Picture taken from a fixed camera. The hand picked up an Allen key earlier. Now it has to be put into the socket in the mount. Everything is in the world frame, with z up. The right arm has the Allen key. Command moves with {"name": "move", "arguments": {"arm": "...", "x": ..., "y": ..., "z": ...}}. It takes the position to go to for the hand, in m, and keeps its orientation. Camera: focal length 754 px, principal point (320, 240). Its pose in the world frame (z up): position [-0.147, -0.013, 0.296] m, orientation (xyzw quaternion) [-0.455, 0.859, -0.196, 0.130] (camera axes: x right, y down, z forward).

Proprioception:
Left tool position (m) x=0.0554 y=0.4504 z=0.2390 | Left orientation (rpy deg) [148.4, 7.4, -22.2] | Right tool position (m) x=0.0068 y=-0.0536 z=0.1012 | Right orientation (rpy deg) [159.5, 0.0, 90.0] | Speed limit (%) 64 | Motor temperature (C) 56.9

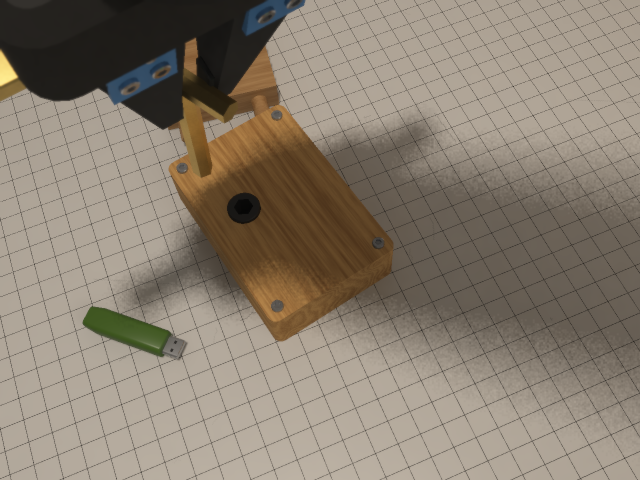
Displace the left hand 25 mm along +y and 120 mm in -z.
{"name": "move", "arguments": {"arm": "left", "x": 0.0554, "y": 0.4754, "z": 0.1190}}
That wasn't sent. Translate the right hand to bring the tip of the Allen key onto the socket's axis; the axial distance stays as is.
{"name": "move", "arguments": {"arm": "right", "x": 0.0024, "y": -0.0638, "z": 0.1012}}
